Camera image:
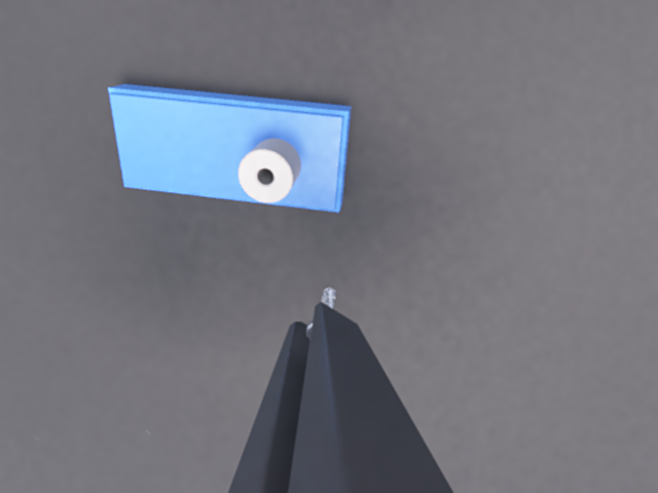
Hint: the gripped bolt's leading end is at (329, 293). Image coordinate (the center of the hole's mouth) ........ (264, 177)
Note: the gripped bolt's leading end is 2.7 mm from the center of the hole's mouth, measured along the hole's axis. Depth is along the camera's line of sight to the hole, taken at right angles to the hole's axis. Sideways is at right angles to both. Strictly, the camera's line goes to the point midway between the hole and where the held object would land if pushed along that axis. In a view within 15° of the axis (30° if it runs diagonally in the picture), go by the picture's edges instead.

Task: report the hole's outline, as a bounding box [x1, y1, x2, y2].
[256, 168, 273, 185]

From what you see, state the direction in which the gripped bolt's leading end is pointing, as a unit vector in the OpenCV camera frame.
[0.13, -0.46, 0.88]

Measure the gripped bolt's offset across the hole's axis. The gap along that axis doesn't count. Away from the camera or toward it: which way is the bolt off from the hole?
away

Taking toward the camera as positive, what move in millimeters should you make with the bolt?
25 mm

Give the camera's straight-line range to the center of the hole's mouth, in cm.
12.3 cm

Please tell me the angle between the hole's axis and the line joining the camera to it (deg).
24 deg

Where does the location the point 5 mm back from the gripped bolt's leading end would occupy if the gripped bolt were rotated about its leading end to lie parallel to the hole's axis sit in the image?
(327, 302)

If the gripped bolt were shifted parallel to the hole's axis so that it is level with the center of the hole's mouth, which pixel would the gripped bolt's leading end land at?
(331, 288)

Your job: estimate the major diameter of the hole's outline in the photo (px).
18 px

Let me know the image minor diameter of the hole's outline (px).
16 px

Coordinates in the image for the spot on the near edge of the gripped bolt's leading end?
(332, 288)

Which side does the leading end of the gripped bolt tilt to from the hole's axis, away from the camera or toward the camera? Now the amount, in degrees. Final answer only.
0 deg

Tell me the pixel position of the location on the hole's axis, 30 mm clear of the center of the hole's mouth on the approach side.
(228, 220)

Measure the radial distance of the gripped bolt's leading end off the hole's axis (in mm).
40 mm
